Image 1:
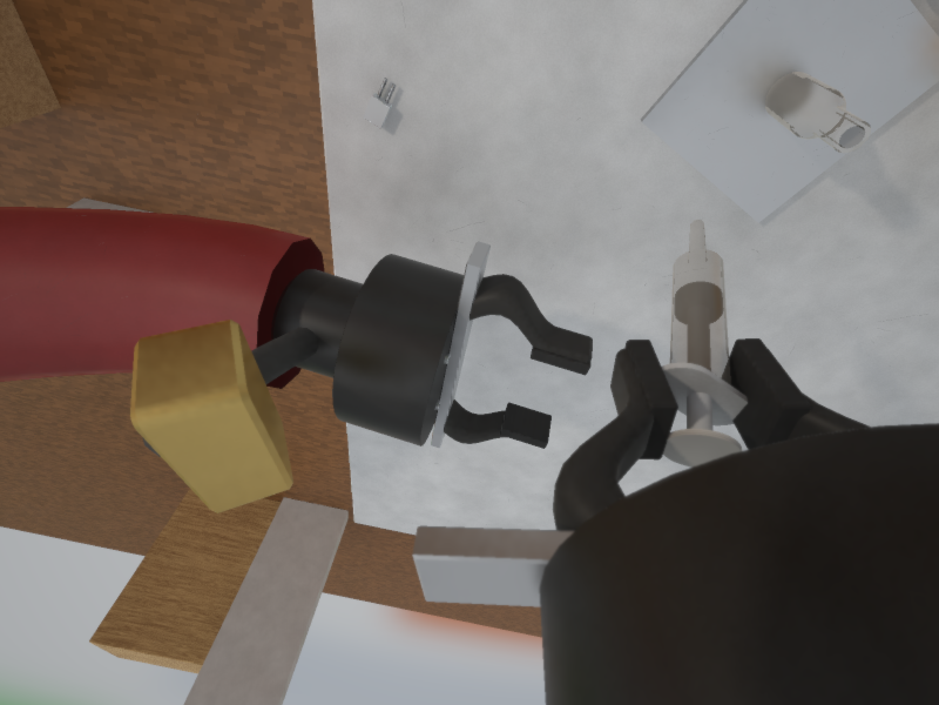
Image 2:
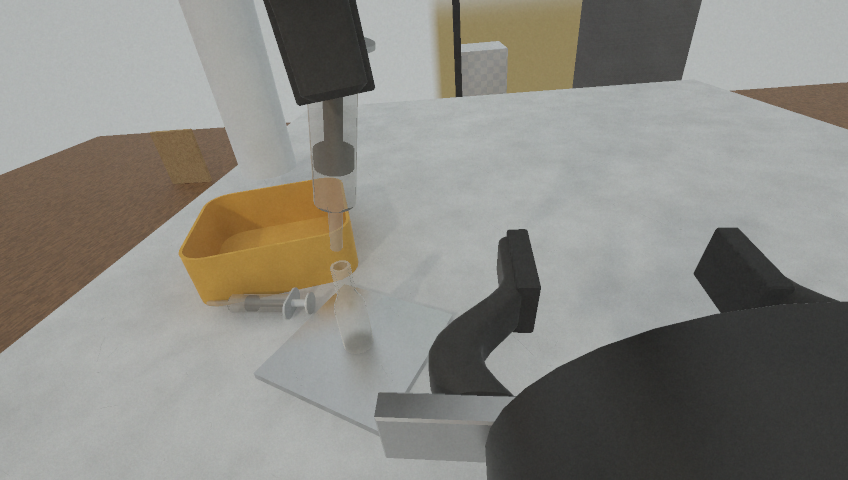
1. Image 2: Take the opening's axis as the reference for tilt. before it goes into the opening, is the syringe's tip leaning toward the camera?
no
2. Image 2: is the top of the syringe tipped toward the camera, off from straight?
yes
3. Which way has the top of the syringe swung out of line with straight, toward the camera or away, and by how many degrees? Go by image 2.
Toward the camera, 11°
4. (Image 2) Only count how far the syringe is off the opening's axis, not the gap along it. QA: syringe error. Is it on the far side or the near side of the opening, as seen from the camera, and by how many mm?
Near side, 66.8 mm
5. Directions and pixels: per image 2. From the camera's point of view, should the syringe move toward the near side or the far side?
Toward the far side.
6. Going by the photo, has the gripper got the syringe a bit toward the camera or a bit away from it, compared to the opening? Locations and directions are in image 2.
A bit toward the camera, 66.8 mm.
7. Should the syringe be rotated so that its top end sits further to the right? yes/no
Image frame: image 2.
no
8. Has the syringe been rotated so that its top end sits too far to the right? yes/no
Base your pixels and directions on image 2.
yes
